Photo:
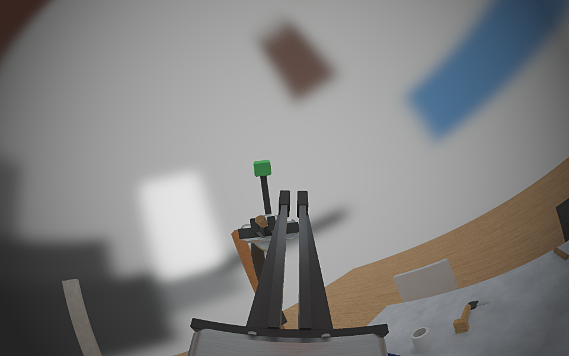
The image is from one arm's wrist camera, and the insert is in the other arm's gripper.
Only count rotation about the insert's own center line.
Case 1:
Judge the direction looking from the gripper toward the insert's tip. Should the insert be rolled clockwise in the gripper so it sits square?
no

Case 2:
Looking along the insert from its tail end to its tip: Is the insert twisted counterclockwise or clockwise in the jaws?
clockwise

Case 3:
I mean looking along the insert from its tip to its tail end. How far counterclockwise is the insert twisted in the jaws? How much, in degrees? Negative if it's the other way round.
16
